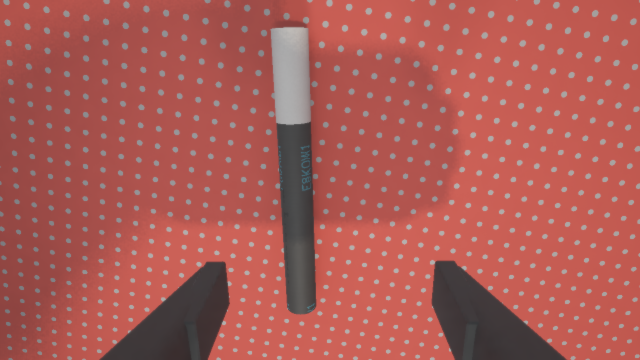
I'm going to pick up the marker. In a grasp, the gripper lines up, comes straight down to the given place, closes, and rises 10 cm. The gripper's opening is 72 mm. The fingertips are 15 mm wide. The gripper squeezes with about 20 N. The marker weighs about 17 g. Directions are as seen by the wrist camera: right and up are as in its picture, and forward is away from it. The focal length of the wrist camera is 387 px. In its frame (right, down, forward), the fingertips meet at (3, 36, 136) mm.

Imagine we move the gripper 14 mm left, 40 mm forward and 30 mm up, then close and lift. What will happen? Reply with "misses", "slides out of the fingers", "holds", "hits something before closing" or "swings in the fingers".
misses

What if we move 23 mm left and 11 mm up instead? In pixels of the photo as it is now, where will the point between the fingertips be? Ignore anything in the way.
(265, 252)
